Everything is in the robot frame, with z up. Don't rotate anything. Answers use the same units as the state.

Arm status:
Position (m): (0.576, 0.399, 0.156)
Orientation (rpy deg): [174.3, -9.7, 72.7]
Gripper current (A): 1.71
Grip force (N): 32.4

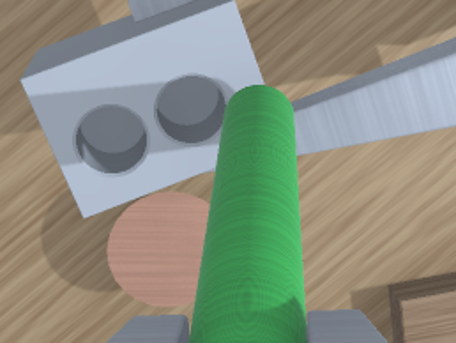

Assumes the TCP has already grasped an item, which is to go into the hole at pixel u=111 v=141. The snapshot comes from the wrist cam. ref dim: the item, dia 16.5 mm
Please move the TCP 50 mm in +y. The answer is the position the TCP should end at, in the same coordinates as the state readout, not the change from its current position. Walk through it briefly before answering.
Now at (0.576, 0.399, 0.156)
Move by (0.000, 0.050, 0.000)
x: 0.576 + 0.000 = 0.576
y: 0.399 + 0.050 = 0.449
z: 0.156 + 0.000 = 0.156
Answer: (0.576, 0.449, 0.156)
